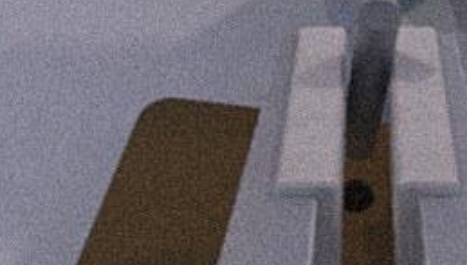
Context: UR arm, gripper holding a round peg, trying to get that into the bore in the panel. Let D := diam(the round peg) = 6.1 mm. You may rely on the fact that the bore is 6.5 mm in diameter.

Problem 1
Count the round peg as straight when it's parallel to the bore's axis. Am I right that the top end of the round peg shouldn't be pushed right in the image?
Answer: Yes
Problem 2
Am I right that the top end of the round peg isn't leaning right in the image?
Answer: No
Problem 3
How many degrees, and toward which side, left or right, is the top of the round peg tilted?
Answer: 6 degrees, right
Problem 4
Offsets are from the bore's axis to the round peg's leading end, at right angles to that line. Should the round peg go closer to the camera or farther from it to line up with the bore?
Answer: Closer
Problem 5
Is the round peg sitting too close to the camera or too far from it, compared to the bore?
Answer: Too far
